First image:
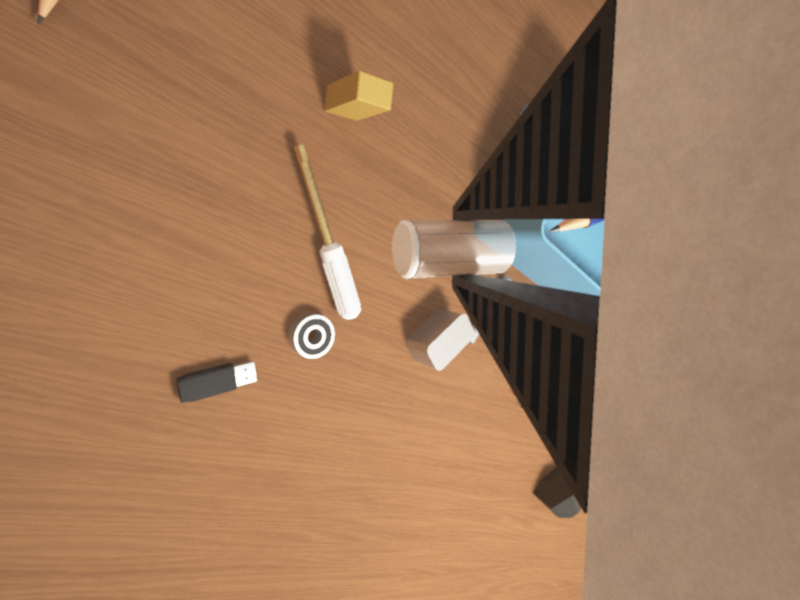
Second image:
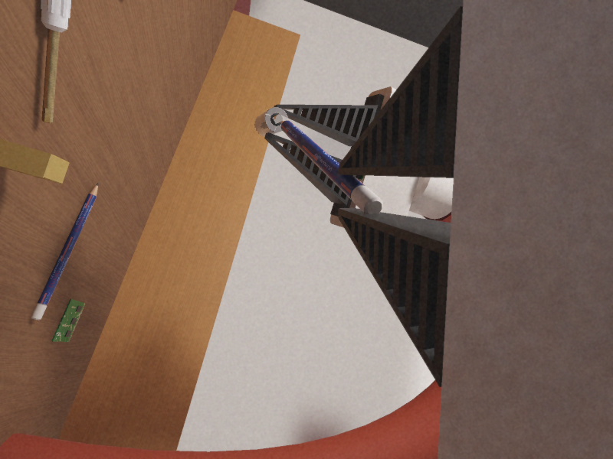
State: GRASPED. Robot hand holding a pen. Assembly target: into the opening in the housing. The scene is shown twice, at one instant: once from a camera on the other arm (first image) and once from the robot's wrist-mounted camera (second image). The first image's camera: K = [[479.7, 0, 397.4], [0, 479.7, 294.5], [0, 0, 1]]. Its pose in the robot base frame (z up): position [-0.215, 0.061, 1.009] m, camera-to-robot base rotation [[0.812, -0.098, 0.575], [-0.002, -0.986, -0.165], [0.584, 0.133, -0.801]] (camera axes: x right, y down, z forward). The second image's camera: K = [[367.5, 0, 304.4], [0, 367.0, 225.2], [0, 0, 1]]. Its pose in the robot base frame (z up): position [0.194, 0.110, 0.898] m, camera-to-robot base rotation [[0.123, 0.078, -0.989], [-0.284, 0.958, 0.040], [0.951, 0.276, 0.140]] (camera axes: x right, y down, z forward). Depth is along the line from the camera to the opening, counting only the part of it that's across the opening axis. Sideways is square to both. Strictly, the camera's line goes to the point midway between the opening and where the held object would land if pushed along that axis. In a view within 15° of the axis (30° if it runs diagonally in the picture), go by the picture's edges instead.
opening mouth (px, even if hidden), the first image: [500, 246]
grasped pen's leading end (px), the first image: [549, 231]
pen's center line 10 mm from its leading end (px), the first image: [572, 221]
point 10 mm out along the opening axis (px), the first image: [524, 245]
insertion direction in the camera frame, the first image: [-0.92, 0.07, -0.38]
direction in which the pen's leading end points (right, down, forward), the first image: [-0.90, 0.37, -0.21]
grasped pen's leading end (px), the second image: [281, 121]
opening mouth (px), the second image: [276, 119]
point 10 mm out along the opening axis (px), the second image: [280, 117]
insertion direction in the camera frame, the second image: [-0.34, -0.14, 0.93]
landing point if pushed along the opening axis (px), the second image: [273, 125]
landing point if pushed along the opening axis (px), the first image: [498, 232]

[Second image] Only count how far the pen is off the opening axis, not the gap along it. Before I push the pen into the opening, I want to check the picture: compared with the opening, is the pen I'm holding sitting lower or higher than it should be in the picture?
lower

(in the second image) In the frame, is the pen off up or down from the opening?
down

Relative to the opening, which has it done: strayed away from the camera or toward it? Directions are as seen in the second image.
toward

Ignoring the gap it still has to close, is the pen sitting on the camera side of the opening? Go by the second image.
Yes

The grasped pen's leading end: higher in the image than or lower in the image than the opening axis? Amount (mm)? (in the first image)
higher, 5 mm

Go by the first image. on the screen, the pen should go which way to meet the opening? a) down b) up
a
